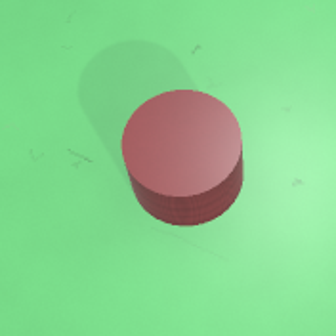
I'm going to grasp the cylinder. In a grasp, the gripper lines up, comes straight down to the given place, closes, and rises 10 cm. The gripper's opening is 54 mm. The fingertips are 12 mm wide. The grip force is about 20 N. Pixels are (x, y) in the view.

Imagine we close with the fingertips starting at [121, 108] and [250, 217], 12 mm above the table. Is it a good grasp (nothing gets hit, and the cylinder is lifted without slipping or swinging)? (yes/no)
yes
